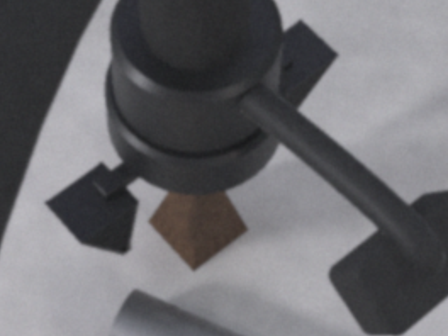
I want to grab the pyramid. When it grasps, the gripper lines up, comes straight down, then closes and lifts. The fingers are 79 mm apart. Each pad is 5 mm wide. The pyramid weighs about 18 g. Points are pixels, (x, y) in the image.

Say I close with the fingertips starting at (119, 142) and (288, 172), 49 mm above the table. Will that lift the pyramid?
No.
